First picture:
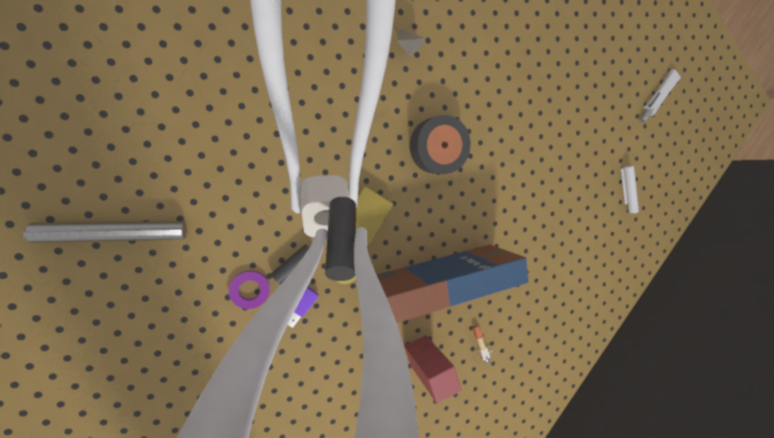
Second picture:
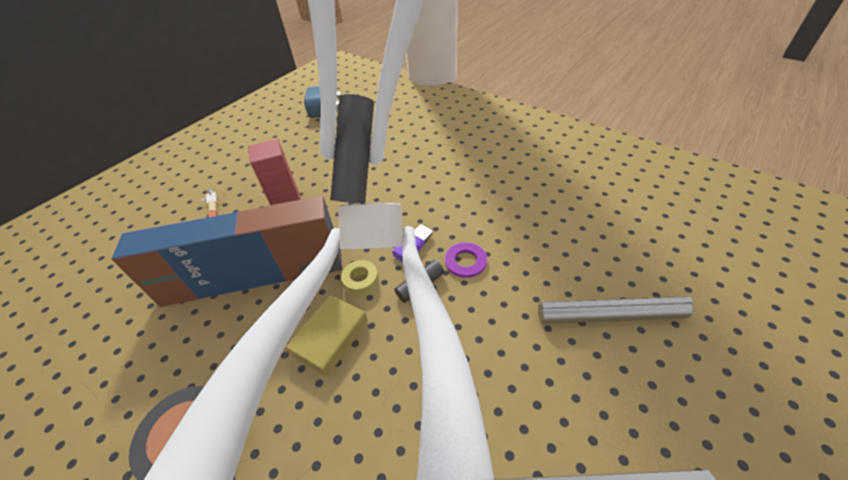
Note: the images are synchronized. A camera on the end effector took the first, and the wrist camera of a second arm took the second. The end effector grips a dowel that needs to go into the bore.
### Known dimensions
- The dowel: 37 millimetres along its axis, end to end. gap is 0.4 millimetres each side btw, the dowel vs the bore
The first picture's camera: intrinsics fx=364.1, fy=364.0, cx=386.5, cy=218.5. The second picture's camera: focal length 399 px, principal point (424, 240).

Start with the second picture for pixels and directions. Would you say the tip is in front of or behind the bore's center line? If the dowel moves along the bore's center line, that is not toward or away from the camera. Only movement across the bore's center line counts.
in front
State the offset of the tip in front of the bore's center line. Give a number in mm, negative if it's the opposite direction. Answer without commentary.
10.8
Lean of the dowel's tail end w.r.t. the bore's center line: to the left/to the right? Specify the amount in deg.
7° right
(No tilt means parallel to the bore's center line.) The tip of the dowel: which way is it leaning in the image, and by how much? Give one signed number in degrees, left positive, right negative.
7°
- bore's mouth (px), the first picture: (327, 218)
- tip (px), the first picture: (342, 205)
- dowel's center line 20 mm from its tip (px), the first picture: (341, 240)
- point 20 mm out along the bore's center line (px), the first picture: (331, 253)
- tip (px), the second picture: (347, 202)
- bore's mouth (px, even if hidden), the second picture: (369, 206)
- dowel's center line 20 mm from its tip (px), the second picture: (352, 146)
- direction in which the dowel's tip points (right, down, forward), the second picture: [-0.09, 0.99, 0.04]
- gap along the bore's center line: 1.0 mm
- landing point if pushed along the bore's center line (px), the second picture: (348, 204)
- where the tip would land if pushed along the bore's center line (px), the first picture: (342, 203)
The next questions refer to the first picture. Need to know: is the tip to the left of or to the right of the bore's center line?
right
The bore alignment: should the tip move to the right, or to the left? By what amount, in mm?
8.0 mm left
